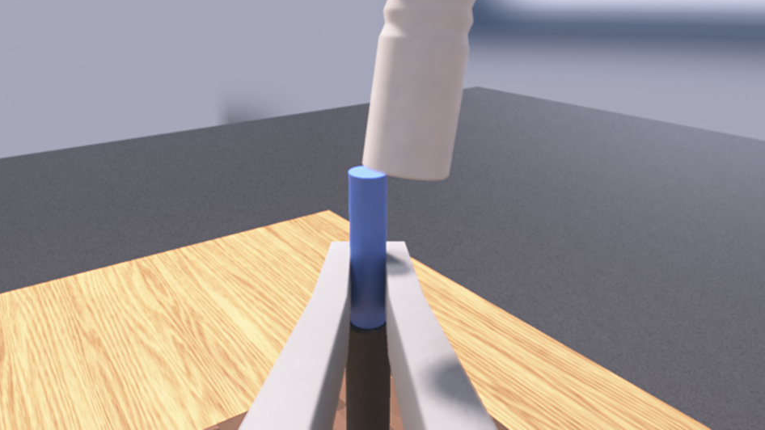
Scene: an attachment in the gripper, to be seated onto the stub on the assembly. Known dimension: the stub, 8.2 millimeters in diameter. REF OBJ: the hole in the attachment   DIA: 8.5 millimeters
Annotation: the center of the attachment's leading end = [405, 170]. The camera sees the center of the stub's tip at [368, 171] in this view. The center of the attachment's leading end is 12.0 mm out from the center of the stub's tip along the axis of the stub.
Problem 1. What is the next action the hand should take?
Swing the attachment's back end 7° left and 8° to the near side, pivoting on its leading end. Move the attachment 6 mm left and 37 mm to the far side. Then slide it straight on.
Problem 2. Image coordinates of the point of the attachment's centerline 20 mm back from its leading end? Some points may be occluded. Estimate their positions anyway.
[426, 29]
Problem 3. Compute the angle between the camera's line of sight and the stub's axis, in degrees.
72°
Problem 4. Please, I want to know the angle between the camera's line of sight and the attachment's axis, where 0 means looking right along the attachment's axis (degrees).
81°
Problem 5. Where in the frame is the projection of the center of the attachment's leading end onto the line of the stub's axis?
[368, 115]
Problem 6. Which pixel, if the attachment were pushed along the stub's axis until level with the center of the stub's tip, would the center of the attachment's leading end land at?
[403, 245]
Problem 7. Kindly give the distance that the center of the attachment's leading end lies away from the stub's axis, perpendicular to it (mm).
37 mm
